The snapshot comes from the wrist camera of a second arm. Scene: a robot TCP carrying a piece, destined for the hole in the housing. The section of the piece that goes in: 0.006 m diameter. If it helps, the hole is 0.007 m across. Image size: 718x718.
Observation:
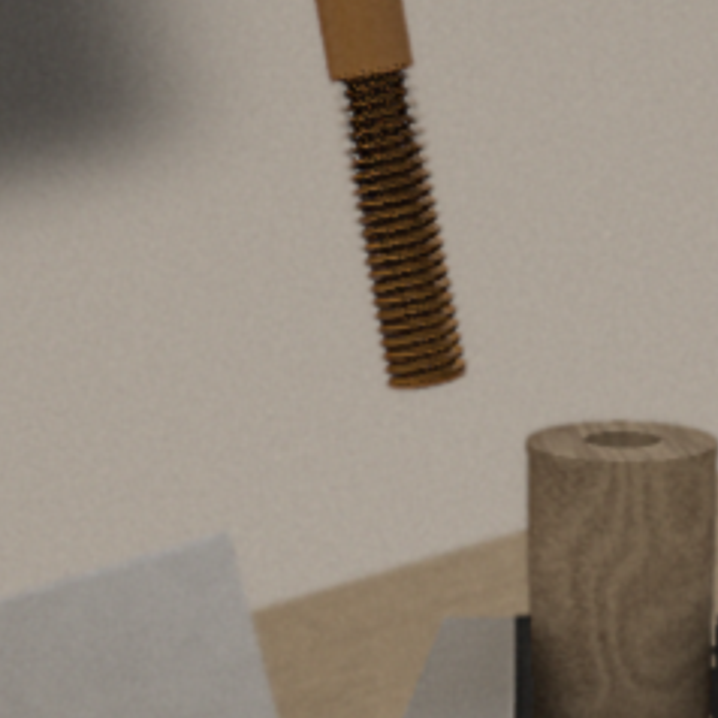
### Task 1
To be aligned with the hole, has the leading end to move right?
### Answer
Yes
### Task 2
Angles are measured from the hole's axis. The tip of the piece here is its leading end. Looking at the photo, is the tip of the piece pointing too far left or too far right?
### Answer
It's pointing too far right.
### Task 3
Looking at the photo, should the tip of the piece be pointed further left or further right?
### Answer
It should be pointed further left.
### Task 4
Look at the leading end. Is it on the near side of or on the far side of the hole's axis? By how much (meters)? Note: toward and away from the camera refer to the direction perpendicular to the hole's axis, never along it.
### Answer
Near side, 0.0265 m
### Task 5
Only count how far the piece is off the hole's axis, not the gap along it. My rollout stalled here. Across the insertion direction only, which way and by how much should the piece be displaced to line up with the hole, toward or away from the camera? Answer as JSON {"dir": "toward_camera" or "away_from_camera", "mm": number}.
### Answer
{"dir": "away_from_camera", "mm": 26.5}
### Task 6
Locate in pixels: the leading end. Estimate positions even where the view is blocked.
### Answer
[427, 379]
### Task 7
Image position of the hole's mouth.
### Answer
[622, 439]
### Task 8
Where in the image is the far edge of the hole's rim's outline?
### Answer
[620, 431]
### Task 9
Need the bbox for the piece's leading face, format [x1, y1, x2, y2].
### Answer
[386, 367, 468, 391]
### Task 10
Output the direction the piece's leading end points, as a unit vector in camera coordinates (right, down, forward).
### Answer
[0.16, 0.91, 0.39]
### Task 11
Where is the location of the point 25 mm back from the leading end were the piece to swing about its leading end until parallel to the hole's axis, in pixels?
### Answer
[419, 18]
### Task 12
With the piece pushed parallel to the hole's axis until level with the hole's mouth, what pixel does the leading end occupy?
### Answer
[431, 520]
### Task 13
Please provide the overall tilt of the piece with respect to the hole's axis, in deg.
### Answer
9°
